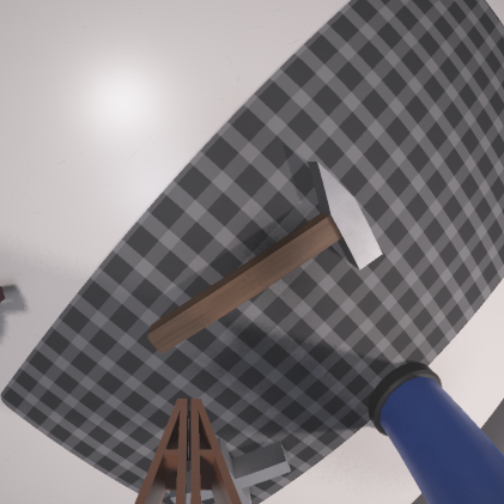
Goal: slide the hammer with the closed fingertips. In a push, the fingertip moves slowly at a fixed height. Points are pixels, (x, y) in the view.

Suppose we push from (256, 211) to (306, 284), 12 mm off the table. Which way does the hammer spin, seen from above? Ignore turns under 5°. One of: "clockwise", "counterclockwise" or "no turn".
counterclockwise
